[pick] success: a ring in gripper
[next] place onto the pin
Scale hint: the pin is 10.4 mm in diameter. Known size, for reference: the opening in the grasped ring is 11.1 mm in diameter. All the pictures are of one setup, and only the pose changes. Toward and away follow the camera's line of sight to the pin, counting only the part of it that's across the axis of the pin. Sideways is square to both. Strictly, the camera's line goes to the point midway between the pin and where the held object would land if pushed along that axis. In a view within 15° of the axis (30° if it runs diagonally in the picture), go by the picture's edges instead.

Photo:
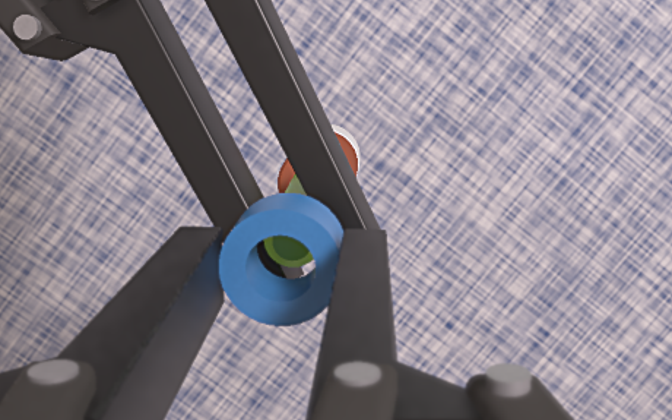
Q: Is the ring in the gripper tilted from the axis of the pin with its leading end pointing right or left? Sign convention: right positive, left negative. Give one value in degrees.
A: 0
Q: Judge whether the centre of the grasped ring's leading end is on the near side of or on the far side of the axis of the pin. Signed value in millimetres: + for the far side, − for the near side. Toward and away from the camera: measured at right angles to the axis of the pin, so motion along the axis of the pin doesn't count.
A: -0.2
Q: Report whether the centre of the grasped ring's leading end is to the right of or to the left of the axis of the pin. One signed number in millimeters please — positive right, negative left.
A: -0.1
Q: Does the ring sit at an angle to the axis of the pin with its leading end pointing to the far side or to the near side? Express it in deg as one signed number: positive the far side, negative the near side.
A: 0
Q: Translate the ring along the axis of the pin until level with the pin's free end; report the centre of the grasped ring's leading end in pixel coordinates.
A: (292, 241)

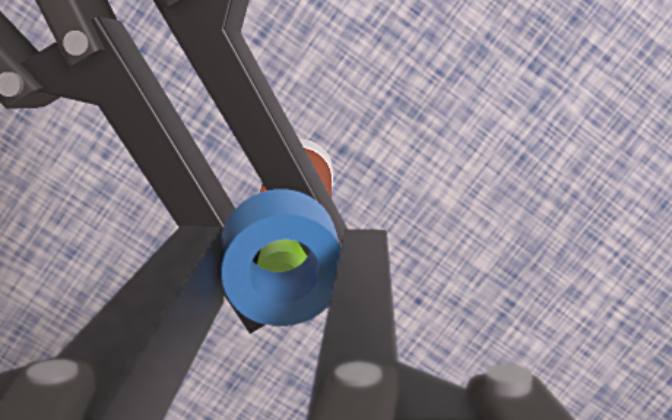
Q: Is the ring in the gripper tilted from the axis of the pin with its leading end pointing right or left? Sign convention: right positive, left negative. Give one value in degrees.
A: -8
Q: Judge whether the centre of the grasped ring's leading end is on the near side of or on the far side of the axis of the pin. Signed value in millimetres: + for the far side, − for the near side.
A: -11.2
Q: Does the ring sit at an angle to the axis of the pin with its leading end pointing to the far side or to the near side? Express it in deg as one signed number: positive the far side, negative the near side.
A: -3
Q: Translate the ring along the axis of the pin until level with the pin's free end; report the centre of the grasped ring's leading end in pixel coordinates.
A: (282, 222)

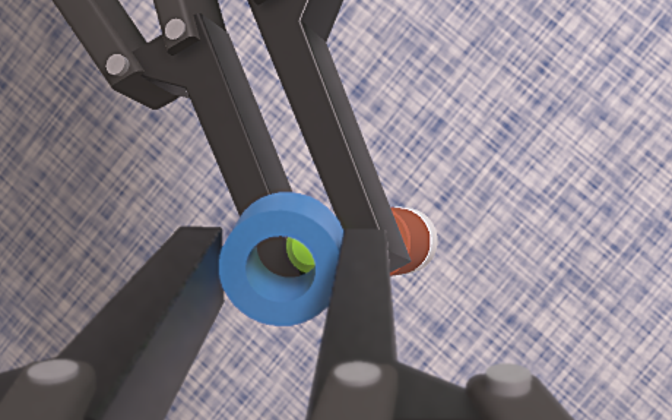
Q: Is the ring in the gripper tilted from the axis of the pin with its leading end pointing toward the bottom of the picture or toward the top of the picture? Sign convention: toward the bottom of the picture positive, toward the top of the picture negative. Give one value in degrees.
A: -17
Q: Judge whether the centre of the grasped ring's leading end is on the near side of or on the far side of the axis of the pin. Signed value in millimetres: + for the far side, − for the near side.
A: -0.1
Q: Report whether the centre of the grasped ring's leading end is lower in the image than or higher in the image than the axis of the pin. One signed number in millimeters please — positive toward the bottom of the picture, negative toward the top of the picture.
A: -0.1
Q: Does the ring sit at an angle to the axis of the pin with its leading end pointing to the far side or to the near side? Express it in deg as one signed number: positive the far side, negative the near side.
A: 12
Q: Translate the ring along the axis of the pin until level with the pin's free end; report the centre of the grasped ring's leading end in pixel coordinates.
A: (310, 245)
